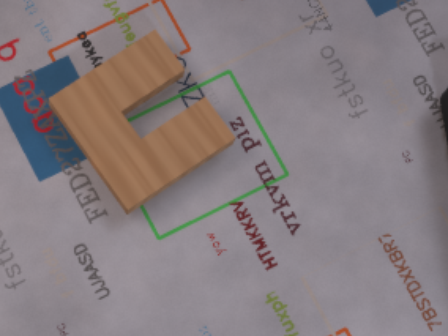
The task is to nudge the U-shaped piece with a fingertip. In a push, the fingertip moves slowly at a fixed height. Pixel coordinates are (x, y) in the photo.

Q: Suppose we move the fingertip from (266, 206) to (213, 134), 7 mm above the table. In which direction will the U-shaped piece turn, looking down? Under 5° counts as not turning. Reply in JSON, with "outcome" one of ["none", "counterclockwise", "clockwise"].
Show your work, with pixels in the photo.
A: In the photo, it goes mostly up.
The center of mass is at (137, 123).
The push's line passes right of the center of mass.
Pushing up, right of the center of mass, turns it counterclockwise.
Answer: {"outcome": "counterclockwise"}
